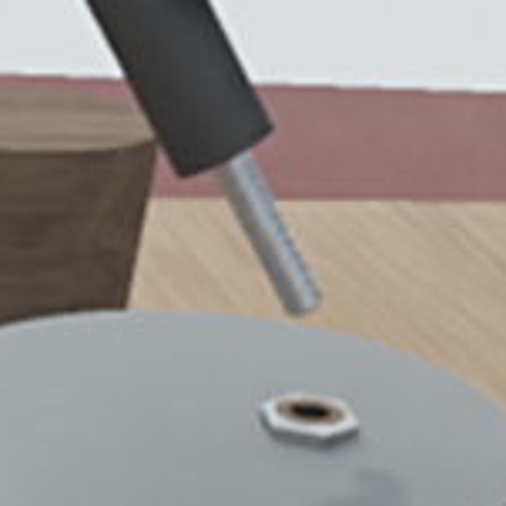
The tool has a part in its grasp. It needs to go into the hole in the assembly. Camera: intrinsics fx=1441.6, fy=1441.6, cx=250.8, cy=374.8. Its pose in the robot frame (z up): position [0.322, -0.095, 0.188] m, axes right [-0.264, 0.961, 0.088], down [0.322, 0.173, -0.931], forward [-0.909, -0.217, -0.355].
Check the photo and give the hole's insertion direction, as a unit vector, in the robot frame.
[0.00, 0.00, -1.00]
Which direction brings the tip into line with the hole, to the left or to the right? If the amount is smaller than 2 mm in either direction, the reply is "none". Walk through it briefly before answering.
Tip at (306, 310), hole at (310, 411)
Gap along the axis ≈ 11.1 mm
Pushed straight in, it lands at (296, 411)
Its miss has a component of 14.1 px to the left
Scale that way ≈ 9.62 px/mm
Offset = 14.1 / 9.62 = 1.5 mm
=> none
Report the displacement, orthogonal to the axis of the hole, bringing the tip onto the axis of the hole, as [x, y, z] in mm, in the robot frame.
[-0.6, 1.4, 0.0]
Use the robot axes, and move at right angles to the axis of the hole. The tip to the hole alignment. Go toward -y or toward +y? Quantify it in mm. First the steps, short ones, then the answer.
Move to the right ≈ 1.5 mm, along [-0.19, 0.98, 0.00]
Move away from the viewer ≈ 0.3 mm, along [-0.98, -0.19, 0.00]
y: 1.5 × 0.98 + 0.3 × -0.19 = 1.4 mm
=> 1.4 mm +y
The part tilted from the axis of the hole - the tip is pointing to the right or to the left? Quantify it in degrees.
32° right
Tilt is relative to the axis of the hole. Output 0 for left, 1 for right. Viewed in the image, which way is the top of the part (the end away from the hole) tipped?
0
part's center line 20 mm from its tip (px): (216, 134)
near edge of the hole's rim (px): (309, 419)
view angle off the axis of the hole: 68°
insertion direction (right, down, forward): [-0.09, 0.93, 0.36]
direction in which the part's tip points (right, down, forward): [0.45, 0.84, 0.30]
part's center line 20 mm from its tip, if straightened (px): (327, 113)
